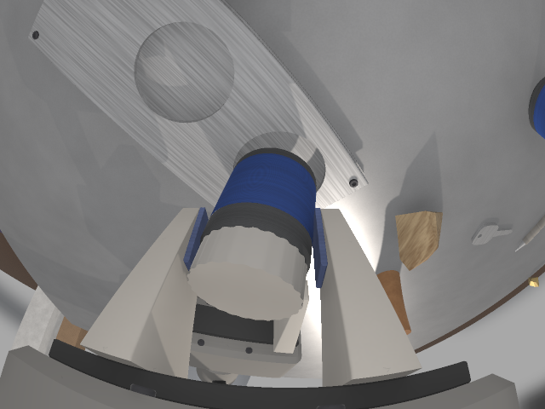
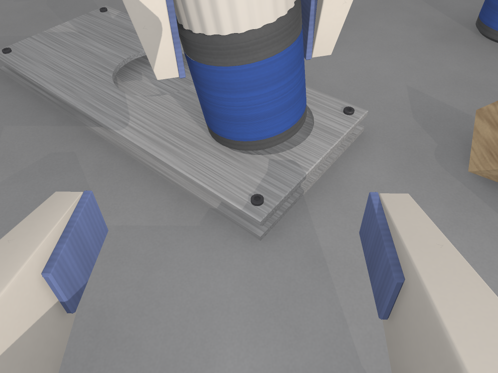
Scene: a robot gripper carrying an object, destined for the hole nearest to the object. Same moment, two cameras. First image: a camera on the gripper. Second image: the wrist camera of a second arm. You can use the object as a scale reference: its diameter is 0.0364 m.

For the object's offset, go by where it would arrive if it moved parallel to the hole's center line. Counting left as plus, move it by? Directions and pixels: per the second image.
-1 mm
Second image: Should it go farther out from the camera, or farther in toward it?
Farther out from the camera, 4 mm.
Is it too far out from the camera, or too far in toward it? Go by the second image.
Too far in toward the camera, 4 mm.
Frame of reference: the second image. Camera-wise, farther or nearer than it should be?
Nearer
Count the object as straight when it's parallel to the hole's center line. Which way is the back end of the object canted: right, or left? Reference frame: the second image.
It's canted left.
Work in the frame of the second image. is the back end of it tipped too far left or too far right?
left
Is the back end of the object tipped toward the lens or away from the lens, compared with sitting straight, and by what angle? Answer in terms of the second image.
Toward the lens, 1.6°
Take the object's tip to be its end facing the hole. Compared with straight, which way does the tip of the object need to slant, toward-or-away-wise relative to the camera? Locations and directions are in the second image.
Toward the camera
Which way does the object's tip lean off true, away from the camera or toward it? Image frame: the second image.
Away
